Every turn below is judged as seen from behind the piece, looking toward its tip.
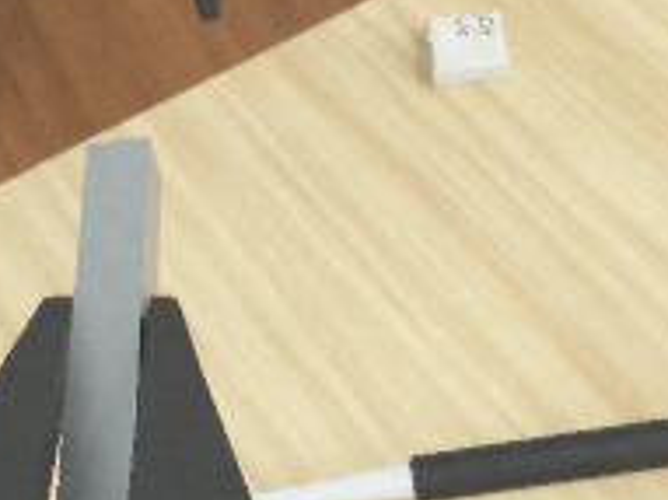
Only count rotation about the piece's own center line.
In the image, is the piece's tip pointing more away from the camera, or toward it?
Away
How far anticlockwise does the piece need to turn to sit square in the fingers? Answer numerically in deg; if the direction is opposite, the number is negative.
-9
